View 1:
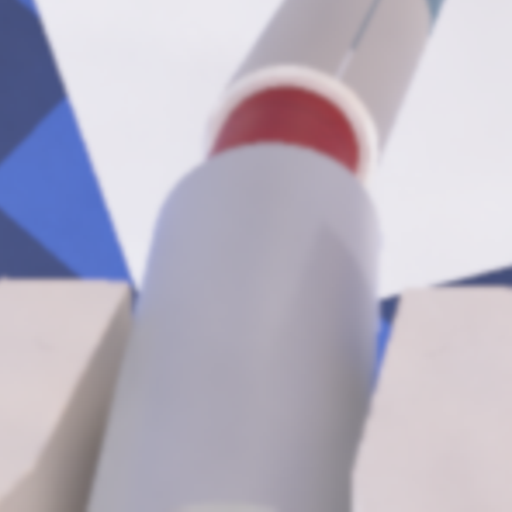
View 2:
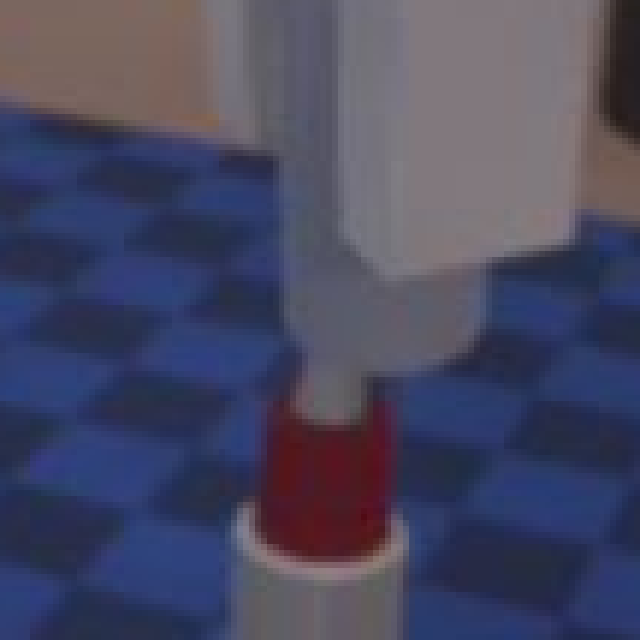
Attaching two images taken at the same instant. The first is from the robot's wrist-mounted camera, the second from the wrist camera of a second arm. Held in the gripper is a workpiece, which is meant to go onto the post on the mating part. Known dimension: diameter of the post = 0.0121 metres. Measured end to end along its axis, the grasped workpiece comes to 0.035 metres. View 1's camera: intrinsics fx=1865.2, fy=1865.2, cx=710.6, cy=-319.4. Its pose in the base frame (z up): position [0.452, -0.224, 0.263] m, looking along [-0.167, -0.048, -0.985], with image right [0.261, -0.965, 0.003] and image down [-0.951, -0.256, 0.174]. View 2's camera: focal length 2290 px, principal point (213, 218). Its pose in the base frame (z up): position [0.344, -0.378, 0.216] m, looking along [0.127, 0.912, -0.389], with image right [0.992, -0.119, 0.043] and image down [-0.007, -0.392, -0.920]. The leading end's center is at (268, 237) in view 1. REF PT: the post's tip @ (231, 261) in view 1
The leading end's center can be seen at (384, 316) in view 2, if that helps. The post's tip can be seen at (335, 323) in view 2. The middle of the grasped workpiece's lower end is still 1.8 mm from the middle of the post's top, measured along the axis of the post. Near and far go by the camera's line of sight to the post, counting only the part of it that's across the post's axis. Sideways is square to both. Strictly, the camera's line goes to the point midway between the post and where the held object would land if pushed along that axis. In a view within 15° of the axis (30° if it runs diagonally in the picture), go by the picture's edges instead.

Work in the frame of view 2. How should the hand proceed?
Swing the workpiece's back end 5° to the right and 11° away from the viewer, pivoting on its leading end. Move the workpiece 4.0 mm to the left and 1.7 mm away from the viewer. Then slide it straight on.
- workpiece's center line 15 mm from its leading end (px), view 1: (250, 375)
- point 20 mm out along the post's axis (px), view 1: (153, 411)
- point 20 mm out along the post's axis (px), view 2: (351, 96)
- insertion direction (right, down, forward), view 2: [-0.04, 0.92, 0.39]
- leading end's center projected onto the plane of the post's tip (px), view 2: (383, 336)
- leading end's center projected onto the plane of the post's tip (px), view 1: (274, 226)

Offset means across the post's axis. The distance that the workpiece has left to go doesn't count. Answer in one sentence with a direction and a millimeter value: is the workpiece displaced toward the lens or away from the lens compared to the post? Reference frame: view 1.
It is displaced 4.0 mm toward the lens.

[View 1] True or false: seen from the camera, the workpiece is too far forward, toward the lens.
True
